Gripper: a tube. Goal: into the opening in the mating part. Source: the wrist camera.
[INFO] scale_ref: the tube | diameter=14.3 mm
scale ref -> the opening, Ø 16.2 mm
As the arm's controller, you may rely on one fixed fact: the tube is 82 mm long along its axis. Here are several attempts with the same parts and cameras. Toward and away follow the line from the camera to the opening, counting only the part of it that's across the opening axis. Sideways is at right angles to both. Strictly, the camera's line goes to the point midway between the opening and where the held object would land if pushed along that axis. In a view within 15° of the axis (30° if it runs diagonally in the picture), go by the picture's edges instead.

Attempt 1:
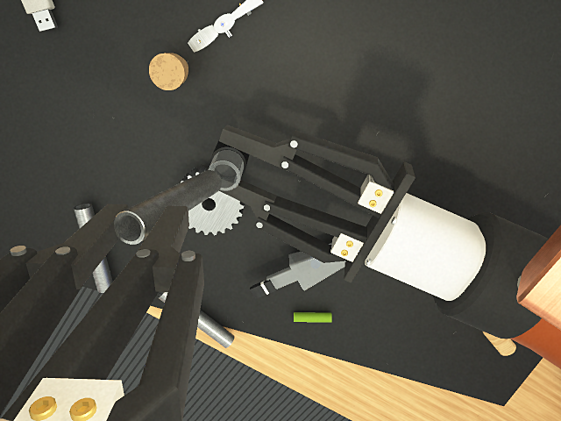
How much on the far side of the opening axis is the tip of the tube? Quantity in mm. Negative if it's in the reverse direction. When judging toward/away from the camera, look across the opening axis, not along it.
-1

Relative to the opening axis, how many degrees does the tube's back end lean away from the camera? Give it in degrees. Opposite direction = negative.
-7.4

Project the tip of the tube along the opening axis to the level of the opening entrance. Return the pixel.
(214, 171)

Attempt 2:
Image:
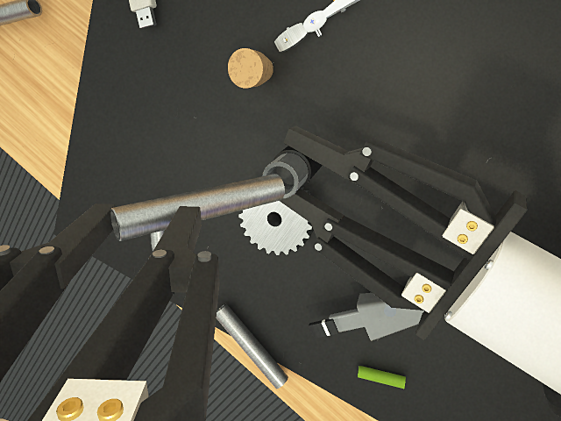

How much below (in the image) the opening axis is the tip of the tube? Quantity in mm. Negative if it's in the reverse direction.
2

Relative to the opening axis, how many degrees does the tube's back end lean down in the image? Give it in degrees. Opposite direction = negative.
-1.2

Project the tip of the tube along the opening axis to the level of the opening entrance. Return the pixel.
(279, 184)

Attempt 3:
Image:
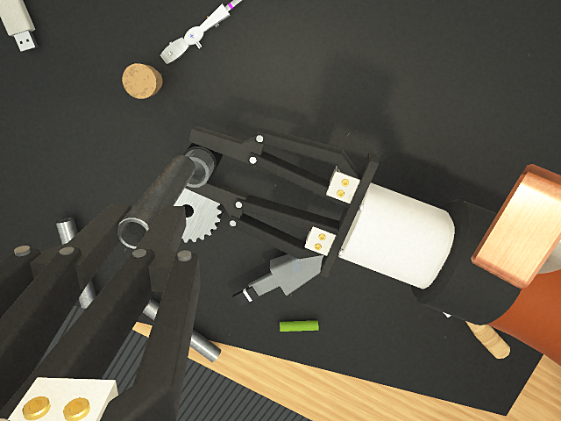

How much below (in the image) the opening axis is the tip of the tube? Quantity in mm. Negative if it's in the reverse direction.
-11

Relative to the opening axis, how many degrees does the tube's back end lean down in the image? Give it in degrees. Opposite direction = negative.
0.0

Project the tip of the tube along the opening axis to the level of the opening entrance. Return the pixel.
(190, 156)

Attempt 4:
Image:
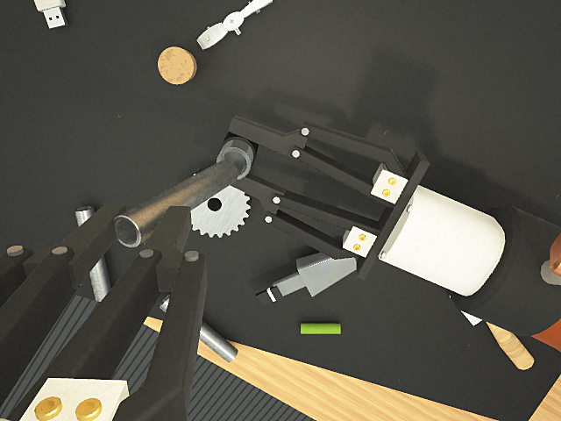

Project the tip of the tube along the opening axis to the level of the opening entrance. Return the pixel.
(230, 164)

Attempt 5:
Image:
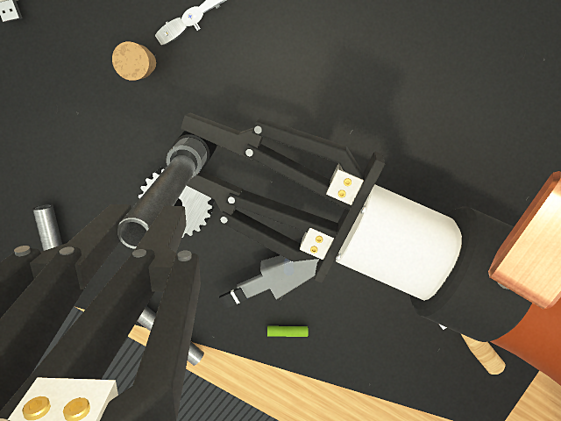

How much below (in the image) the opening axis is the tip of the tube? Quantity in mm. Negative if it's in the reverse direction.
2

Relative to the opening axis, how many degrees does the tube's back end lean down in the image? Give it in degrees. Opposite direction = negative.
0.0

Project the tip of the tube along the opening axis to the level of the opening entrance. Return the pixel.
(183, 165)
